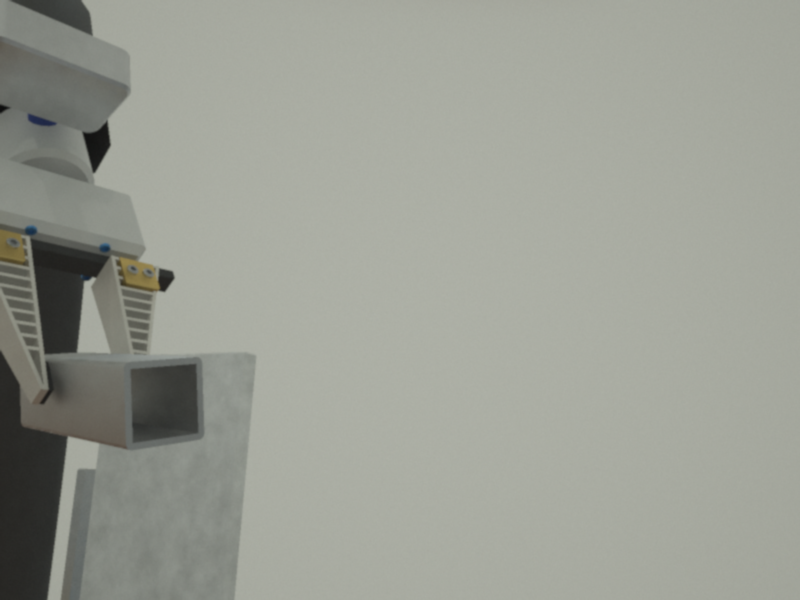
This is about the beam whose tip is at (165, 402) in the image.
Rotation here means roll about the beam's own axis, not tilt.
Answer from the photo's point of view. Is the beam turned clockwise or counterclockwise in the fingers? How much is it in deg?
Counterclockwise, 11.3°
